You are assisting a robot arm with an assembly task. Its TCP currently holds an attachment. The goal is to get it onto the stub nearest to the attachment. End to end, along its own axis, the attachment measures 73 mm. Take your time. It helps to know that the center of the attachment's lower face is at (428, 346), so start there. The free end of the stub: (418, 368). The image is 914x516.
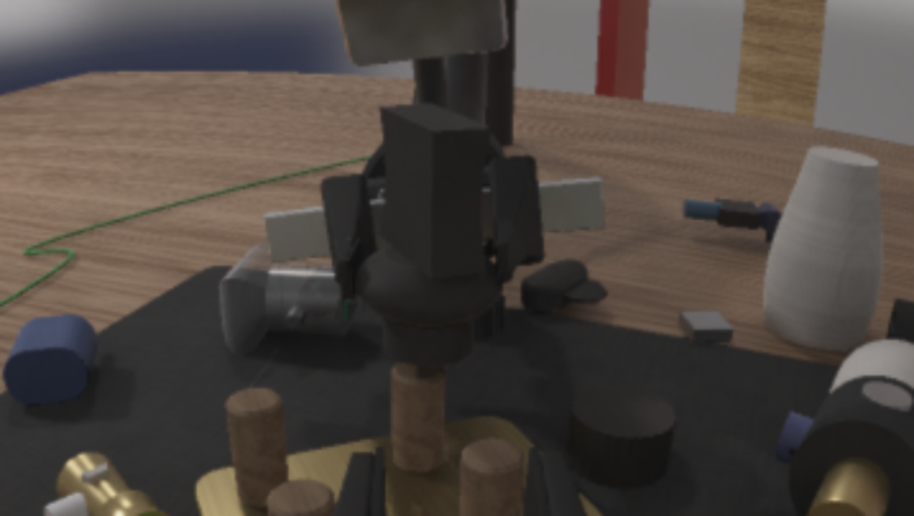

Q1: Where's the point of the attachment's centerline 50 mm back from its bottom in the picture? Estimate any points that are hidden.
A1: (430, 192)

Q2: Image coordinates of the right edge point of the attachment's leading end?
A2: (472, 347)

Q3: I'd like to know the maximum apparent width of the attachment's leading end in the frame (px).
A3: 89 px

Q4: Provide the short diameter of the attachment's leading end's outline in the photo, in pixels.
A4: 38 px

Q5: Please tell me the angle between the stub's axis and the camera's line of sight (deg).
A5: 63°

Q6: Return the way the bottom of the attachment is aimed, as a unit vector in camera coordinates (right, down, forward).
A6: [-0.01, 0.88, 0.48]

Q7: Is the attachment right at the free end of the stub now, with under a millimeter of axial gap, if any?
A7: no

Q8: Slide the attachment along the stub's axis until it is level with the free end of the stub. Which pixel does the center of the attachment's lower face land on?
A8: (427, 364)

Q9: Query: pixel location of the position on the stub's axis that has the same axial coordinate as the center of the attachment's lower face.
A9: (418, 350)

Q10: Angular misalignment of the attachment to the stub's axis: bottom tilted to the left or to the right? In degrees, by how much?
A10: 0°

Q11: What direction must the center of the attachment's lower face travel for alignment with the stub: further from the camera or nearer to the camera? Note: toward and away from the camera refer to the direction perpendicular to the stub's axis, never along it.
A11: nearer

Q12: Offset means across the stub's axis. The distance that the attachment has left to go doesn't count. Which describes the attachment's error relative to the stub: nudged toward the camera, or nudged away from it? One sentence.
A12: It's nudged away from the camera.

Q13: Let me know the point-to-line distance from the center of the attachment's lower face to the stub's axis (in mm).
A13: 4.2 mm
